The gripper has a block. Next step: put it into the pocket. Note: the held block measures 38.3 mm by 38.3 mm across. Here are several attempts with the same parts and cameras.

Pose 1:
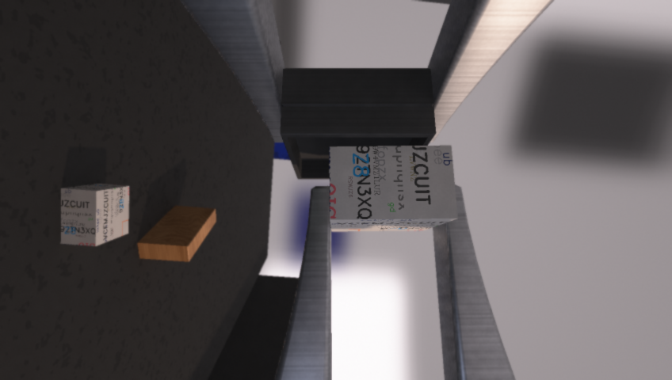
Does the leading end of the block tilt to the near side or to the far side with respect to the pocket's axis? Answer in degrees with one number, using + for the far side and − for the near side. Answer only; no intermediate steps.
-3

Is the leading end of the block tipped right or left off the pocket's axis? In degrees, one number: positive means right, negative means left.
0

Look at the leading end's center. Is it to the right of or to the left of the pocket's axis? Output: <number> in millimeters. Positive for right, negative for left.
10.3

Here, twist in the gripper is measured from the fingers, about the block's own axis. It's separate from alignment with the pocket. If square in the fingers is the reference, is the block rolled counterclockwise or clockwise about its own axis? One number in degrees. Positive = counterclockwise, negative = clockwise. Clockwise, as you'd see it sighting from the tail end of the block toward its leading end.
0

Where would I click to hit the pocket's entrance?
(354, 161)

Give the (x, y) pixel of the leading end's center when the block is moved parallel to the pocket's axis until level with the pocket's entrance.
(381, 160)

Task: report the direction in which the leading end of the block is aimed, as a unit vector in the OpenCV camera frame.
[-0.01, -0.98, 0.21]

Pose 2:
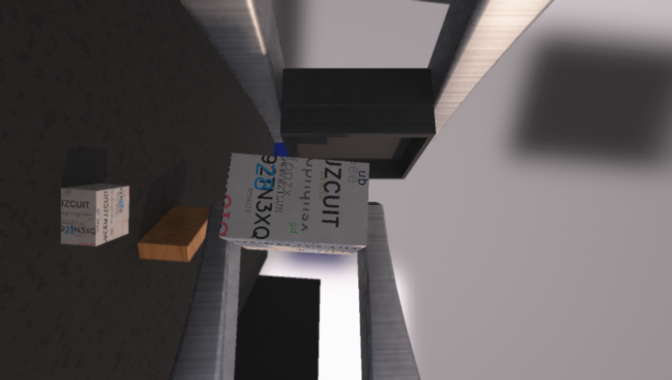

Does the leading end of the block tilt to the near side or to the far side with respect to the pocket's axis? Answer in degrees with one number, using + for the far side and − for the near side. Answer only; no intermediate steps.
0

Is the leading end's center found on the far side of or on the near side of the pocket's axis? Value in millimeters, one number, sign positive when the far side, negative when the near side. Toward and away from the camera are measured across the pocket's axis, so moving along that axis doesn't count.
-10.8

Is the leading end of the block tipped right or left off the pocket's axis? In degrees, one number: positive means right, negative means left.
3

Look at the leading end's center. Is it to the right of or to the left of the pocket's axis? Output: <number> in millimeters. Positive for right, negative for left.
-18.0

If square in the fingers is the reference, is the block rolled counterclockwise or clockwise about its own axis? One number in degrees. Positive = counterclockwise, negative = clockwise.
0

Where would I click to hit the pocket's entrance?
(354, 161)

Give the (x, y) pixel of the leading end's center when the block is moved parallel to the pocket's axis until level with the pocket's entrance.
(303, 150)

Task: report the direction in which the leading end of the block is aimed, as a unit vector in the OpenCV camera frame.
[0.05, -0.97, 0.25]

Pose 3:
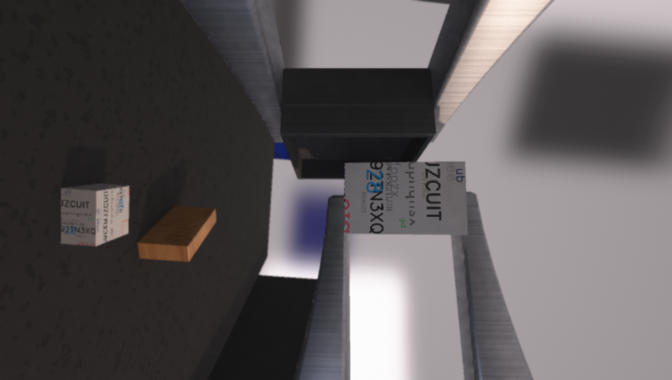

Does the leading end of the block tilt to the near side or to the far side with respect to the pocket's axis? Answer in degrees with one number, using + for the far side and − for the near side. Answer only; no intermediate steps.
-8

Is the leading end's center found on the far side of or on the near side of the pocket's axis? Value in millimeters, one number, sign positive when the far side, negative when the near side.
5.1

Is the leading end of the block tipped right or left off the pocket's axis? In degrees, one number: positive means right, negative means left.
2

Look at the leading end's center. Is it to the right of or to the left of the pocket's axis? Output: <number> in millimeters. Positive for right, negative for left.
16.7

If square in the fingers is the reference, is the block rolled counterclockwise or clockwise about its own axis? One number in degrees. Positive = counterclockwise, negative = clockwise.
0

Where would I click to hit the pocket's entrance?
(354, 161)

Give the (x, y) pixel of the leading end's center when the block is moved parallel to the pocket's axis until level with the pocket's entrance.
(398, 163)

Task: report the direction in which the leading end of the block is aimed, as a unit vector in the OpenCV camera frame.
[0.01, -0.99, 0.12]

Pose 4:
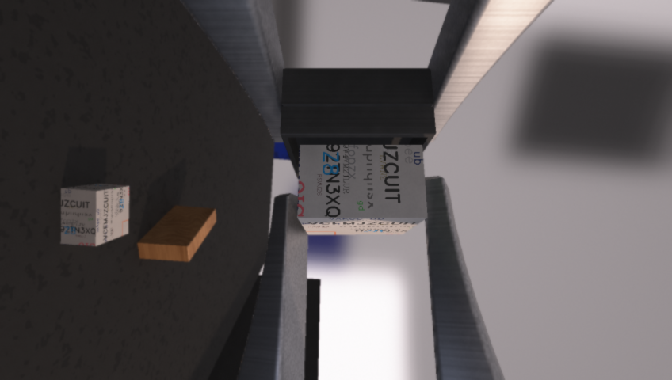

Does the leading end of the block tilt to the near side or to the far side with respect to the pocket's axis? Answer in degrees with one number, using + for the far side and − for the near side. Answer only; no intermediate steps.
0

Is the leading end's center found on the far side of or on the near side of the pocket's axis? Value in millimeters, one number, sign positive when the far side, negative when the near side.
-1.4

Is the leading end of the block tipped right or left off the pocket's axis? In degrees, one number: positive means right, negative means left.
0

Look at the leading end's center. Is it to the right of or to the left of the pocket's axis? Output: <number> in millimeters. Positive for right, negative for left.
1.1

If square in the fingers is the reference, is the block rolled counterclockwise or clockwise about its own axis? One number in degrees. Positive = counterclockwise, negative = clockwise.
-24

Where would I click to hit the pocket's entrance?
(354, 161)

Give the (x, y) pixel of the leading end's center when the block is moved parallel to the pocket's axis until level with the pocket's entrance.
(357, 159)

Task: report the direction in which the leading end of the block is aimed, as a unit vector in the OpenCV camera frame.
[0.00, -0.97, 0.26]

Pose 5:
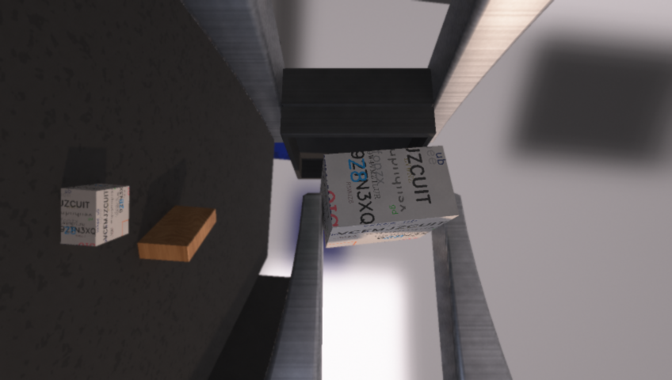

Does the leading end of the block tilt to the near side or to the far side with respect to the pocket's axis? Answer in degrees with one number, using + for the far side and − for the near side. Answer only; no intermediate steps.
2

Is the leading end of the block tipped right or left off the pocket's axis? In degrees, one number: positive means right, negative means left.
-7

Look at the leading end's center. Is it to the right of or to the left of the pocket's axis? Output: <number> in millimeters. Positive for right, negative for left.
7.0

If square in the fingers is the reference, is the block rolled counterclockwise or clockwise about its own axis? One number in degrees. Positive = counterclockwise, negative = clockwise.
-5

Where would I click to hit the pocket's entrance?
(354, 161)

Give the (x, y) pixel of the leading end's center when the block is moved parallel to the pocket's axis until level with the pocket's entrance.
(372, 160)

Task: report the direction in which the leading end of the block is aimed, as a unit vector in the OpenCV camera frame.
[-0.12, -0.94, 0.31]

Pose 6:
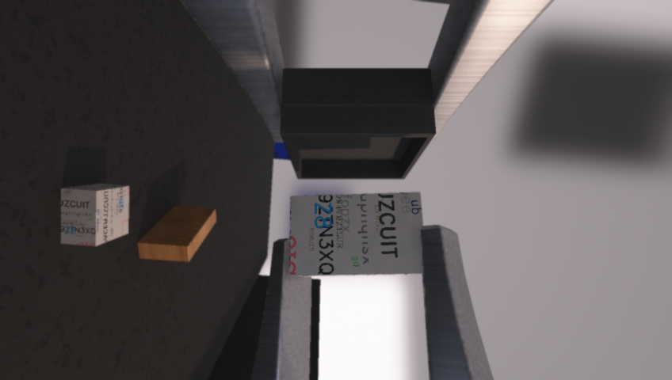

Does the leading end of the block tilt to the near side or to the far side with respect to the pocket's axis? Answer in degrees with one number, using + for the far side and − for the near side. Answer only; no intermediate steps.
0

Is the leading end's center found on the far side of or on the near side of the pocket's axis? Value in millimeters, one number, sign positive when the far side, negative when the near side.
-2.8

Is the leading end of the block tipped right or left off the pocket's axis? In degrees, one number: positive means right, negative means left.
-1

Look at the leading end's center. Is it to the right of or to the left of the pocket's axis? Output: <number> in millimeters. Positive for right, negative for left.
0.1

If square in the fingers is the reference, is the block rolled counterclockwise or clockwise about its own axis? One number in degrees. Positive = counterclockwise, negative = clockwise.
-31

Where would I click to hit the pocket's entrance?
(354, 161)

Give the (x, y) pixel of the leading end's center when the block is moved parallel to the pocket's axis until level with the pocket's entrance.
(354, 158)

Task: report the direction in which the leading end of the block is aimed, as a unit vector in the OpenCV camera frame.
[-0.02, -0.97, 0.26]

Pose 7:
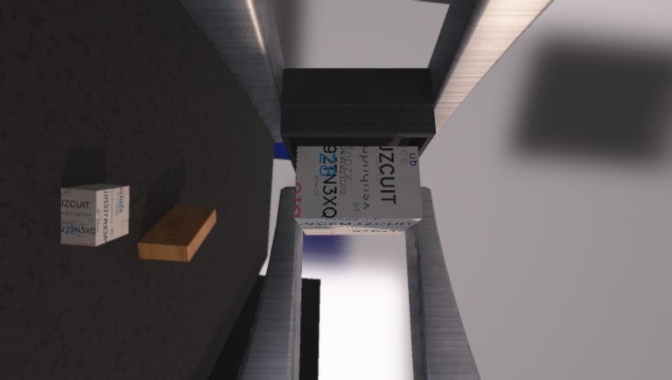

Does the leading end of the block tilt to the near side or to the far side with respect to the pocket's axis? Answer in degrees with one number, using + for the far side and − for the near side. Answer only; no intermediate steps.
0

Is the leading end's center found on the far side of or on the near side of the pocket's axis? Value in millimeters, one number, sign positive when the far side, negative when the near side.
0.0

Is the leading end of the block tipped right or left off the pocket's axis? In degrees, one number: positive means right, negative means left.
0

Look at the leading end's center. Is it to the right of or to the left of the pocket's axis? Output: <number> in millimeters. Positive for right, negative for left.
0.0

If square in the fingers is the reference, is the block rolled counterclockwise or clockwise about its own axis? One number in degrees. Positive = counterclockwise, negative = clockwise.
0

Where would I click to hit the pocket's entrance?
(354, 161)

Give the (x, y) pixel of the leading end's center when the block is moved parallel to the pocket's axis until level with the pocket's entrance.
(354, 161)

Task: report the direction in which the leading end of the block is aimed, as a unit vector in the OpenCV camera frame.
[0.00, -0.97, 0.26]

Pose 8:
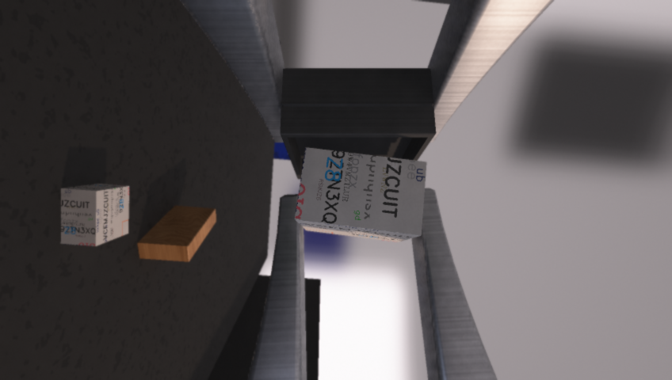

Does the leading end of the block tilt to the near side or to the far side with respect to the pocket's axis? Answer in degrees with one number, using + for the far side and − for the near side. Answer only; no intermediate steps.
-3

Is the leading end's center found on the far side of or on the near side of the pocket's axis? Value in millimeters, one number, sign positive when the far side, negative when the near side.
0.2

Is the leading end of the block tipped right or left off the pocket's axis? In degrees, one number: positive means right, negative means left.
7

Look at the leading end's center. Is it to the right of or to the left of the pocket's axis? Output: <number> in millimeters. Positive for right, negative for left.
2.7

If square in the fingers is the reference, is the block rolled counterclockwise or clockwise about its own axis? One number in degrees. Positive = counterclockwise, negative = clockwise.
0

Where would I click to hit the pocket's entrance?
(354, 161)

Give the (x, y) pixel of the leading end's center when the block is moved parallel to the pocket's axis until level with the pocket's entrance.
(361, 161)

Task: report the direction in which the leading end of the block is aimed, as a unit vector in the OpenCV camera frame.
[0.13, -0.97, 0.20]
